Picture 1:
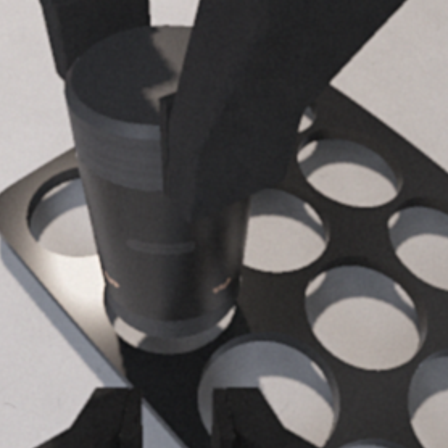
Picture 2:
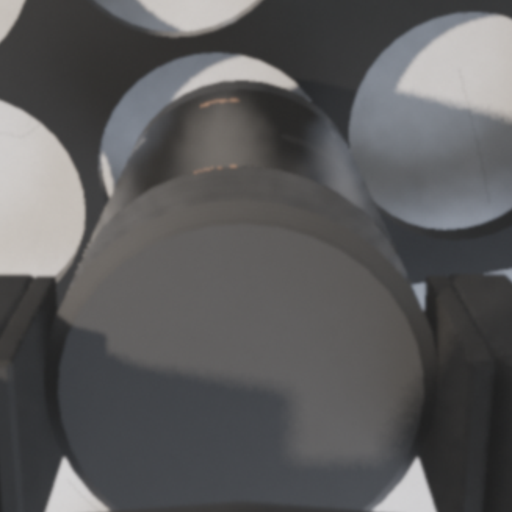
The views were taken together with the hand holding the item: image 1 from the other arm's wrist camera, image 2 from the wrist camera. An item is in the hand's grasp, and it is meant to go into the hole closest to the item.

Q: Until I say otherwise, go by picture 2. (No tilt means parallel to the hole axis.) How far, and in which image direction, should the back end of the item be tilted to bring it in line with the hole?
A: 3° to the right

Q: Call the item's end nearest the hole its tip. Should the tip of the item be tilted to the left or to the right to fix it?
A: The tip should be tilted to the left.

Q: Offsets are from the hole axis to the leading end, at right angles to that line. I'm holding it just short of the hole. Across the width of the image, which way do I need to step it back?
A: To the left.

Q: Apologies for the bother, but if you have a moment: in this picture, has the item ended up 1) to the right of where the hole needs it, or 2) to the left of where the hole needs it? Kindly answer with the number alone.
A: 1

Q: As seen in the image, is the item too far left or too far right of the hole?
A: Too far right

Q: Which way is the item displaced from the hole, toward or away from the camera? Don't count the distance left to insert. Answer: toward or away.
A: away
